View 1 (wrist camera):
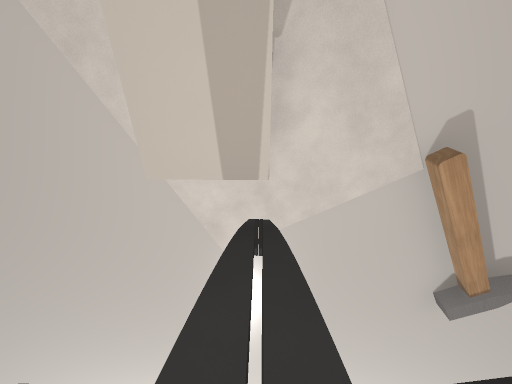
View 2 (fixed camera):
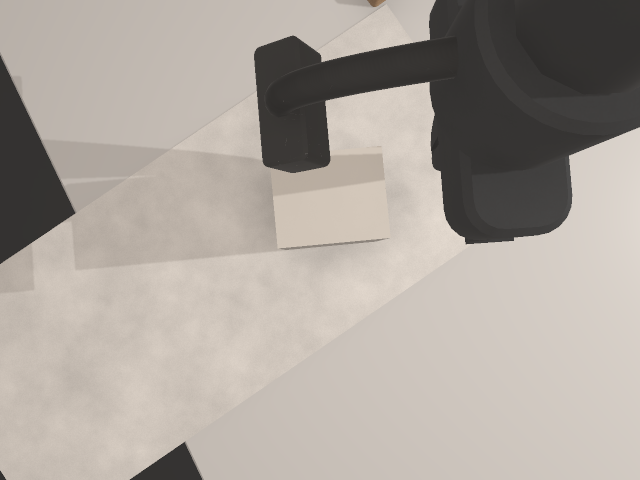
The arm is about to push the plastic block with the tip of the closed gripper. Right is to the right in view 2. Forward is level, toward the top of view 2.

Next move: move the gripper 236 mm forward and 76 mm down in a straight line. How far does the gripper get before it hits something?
About 160 mm
